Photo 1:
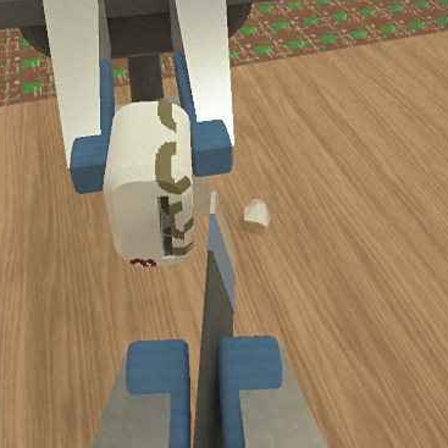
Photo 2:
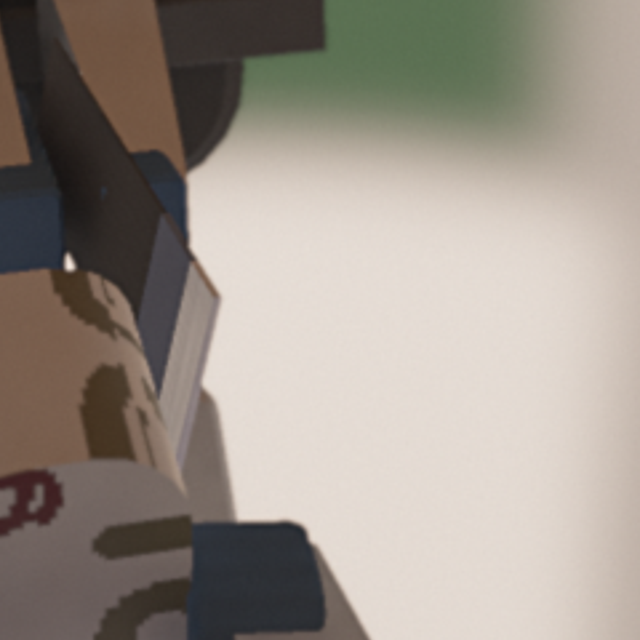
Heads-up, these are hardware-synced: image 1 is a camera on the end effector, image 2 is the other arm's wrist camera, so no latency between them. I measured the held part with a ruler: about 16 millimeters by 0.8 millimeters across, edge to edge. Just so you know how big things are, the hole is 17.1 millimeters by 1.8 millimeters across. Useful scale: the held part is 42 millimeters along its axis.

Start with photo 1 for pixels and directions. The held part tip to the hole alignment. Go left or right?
Left

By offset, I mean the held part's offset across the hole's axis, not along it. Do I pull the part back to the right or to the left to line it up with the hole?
left

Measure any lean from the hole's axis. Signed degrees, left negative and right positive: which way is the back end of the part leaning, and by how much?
-7°

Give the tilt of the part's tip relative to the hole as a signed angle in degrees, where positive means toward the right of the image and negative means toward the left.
+7°

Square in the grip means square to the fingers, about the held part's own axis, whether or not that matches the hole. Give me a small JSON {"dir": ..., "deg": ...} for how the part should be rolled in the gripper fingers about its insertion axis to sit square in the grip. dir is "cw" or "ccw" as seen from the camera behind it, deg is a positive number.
{"dir": "cw", "deg": 12}

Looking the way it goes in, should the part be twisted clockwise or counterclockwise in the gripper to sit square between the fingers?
It should be twisted clockwise in the gripper.

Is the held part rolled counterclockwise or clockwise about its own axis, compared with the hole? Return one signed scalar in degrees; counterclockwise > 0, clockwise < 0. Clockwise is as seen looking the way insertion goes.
12

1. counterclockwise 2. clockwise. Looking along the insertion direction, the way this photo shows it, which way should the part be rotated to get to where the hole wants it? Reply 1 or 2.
2

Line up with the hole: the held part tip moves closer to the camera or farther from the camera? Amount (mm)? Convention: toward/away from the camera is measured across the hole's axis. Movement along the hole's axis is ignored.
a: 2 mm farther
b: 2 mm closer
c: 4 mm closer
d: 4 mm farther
a

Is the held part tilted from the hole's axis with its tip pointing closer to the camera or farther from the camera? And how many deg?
Farther, 2°

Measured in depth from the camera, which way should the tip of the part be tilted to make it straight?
Toward the camera
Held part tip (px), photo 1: [224, 224]
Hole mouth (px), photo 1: [165, 229]
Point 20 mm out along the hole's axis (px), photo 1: [162, 364]
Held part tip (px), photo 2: [195, 392]
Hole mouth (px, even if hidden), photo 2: [61, 399]
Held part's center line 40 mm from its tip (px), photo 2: [47, 113]
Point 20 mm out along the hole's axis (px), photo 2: [25, 214]
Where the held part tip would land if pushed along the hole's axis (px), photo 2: [198, 400]
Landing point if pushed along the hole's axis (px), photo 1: [223, 220]

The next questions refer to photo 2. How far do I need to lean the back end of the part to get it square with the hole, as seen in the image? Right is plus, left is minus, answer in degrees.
7°

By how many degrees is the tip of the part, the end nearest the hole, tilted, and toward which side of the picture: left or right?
7° to the right
